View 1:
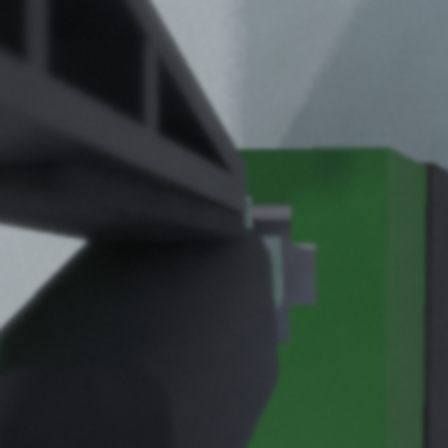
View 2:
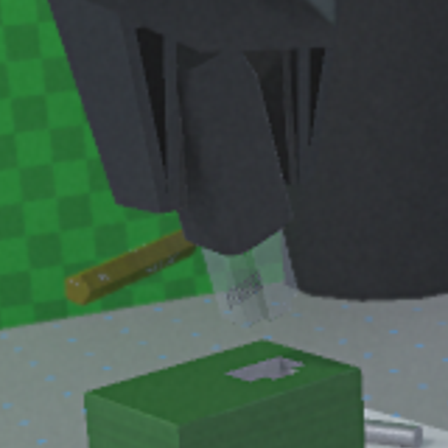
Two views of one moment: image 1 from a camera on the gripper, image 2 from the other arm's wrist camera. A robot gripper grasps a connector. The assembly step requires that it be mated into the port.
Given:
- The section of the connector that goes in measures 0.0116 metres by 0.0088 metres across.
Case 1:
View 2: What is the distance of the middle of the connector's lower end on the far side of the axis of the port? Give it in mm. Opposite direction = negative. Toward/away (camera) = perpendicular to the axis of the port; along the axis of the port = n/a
+0.1
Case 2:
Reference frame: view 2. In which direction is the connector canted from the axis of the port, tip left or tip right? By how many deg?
9.7 deg right
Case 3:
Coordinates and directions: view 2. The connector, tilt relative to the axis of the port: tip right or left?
right
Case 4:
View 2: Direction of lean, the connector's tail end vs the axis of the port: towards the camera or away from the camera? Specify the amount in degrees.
15.8 deg towards
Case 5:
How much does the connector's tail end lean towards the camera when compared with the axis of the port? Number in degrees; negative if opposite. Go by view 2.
+15.8
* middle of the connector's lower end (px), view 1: [215, 267]
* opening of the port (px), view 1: [252, 274]
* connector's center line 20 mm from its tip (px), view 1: [168, 335]
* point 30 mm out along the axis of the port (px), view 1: [140, 254]
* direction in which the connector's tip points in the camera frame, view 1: [0.13, -0.30, 0.95]
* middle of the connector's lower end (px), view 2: [260, 306]
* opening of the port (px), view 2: [265, 368]
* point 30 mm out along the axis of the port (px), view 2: [252, 192]
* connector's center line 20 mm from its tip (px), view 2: [231, 202]
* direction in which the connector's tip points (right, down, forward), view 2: [0.19, 0.82, 0.54]
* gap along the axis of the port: 10.8 mm
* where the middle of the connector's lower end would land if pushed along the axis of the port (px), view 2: [265, 368]
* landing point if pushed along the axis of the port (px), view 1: [251, 273]
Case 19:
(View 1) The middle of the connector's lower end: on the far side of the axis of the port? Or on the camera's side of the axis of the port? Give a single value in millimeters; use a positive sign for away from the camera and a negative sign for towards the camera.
+0.1
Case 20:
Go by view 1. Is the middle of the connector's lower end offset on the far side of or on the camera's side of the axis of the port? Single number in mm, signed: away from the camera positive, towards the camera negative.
+0.1
